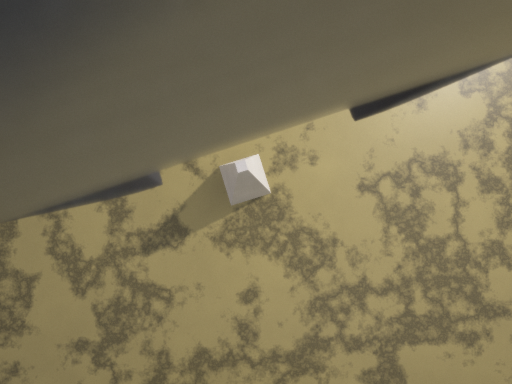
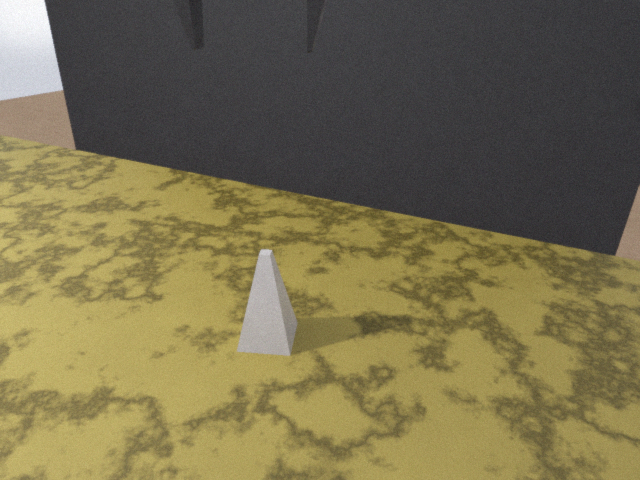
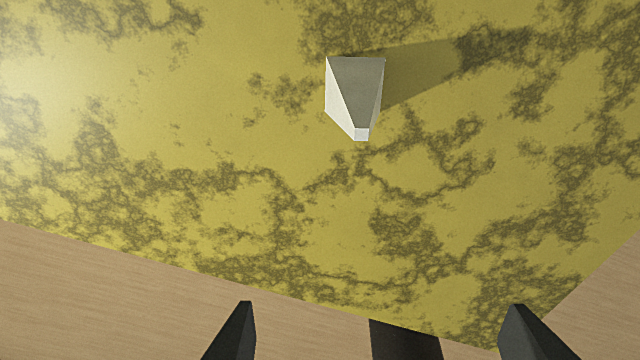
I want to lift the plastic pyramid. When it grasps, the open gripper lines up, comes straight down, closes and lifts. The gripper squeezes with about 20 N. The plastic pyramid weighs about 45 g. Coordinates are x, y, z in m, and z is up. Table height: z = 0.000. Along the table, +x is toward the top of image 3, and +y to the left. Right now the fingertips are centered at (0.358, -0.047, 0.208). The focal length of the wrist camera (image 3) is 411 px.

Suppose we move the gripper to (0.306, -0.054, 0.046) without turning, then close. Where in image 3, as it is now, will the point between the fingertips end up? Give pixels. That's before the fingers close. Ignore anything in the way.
(356, 165)

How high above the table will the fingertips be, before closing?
0.046 m

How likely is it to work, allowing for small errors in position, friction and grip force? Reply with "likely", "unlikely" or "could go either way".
unlikely
